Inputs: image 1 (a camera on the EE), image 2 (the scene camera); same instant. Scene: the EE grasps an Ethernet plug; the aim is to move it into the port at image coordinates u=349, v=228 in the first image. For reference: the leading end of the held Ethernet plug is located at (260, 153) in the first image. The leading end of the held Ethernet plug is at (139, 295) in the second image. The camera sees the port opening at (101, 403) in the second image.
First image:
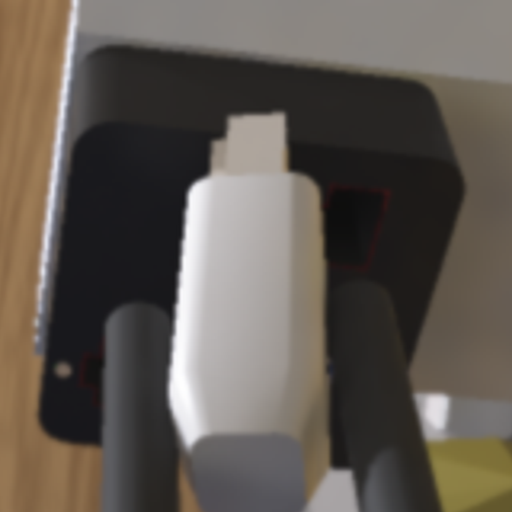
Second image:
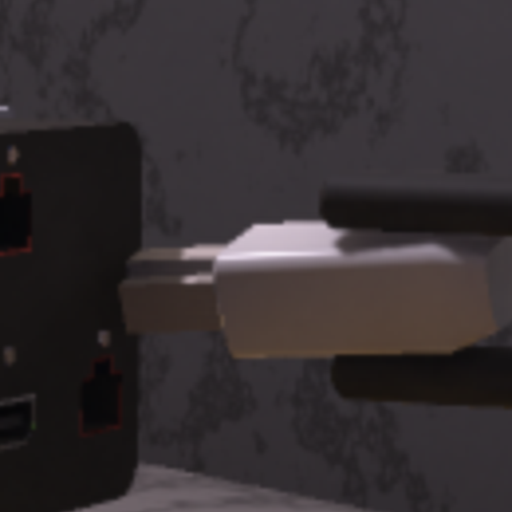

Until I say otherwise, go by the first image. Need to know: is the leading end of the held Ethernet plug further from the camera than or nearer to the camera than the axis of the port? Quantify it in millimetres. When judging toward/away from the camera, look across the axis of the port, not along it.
Nearer, 14 mm

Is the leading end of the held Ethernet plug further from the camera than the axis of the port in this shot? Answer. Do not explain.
No

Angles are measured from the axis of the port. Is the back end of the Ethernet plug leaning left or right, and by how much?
Left, 6°

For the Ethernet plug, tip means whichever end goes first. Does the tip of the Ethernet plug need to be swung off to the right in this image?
No.

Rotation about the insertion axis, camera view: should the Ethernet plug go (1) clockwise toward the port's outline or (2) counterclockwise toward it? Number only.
1

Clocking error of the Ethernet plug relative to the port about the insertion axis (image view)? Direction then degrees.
CCW 15 deg

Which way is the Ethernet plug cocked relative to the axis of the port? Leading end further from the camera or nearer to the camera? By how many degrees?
Nearer, 1°
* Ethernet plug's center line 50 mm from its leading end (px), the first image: (249, 466)
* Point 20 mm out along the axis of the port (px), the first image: (371, 331)
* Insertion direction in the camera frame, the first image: [-0.01, -0.55, 0.83]
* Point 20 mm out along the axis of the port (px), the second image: (244, 411)
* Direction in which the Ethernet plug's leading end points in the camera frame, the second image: [-0.85, 0.02, 0.52]
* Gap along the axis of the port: 1 mm
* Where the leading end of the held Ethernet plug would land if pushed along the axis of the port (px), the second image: (134, 295)
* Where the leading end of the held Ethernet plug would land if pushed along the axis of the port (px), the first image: (259, 150)

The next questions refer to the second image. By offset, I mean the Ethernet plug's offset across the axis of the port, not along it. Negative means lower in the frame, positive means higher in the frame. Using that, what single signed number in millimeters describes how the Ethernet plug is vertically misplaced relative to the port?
+14 mm

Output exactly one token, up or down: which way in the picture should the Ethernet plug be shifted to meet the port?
down
